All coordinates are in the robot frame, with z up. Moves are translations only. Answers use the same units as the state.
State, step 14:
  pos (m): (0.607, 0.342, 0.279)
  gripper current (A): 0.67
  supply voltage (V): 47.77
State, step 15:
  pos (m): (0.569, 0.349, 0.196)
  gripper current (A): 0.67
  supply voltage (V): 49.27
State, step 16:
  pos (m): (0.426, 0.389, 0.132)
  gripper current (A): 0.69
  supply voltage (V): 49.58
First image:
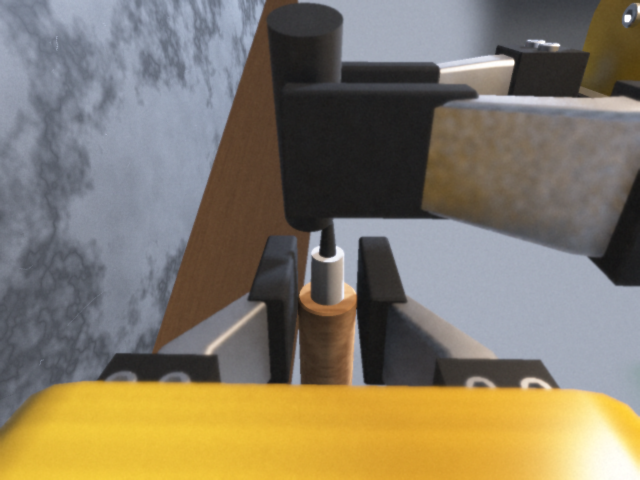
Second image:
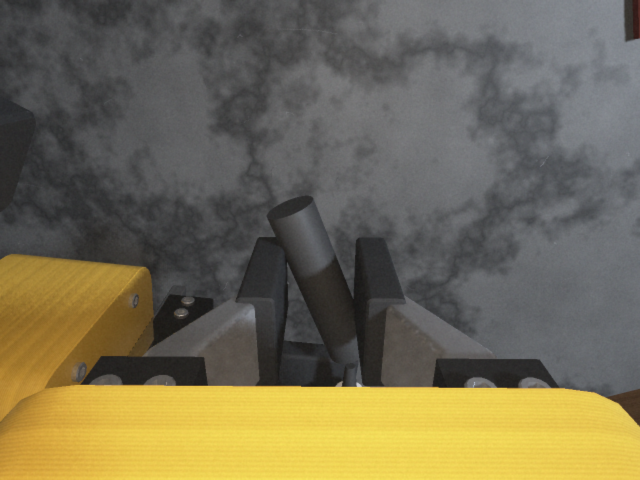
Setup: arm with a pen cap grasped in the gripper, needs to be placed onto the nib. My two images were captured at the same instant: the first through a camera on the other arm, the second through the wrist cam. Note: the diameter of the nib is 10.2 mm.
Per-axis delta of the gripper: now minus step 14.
(-0.181, 0.047, -0.147)
